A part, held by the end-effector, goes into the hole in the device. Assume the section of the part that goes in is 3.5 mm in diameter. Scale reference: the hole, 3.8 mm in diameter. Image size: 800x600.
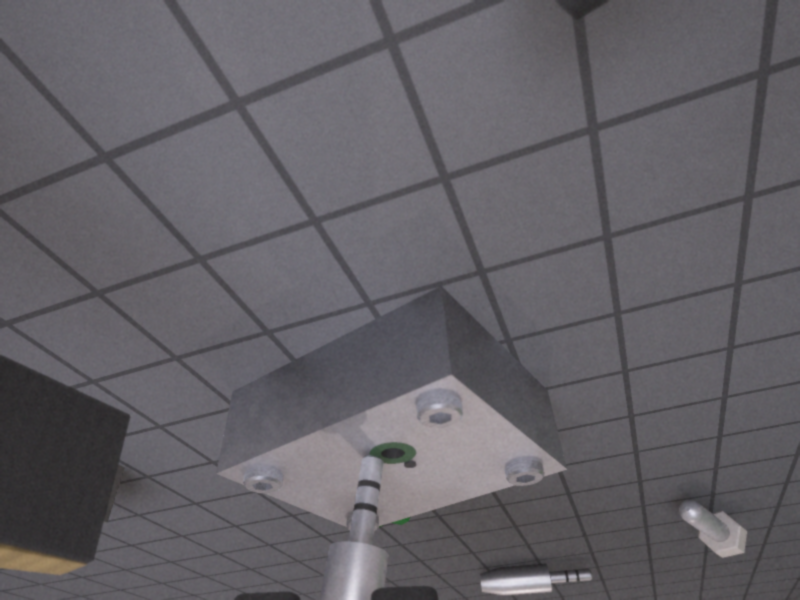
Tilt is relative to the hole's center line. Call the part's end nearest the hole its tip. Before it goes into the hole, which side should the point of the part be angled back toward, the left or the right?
It should be angled back toward the left.
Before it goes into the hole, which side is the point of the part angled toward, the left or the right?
It's angled toward the right.
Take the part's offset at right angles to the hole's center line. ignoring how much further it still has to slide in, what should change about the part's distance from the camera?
make it closer
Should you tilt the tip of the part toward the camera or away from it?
away
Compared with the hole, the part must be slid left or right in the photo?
Right
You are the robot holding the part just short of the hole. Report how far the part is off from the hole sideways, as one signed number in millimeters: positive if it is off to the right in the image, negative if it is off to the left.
-3 mm
